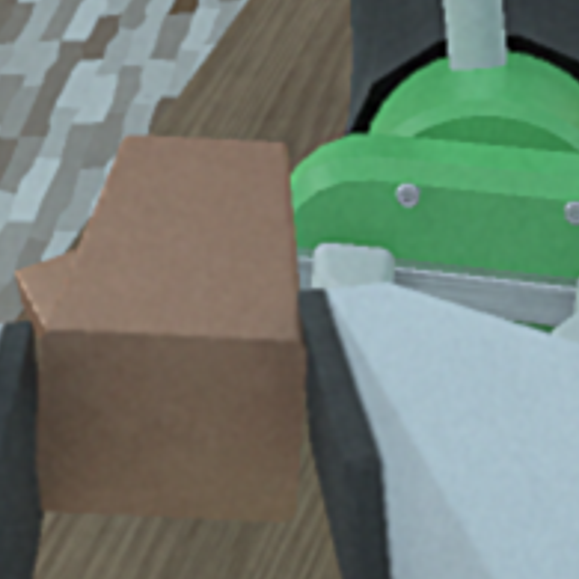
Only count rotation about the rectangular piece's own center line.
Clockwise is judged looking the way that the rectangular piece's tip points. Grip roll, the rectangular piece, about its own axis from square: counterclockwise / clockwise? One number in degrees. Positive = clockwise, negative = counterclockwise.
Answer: 8
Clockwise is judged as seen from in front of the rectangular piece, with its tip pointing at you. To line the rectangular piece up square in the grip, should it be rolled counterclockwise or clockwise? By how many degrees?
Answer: 8 degrees clockwise
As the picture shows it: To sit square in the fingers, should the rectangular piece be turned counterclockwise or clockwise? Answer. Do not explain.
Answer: Counterclockwise
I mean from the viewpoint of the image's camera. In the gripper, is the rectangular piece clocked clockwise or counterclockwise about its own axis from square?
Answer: Clockwise
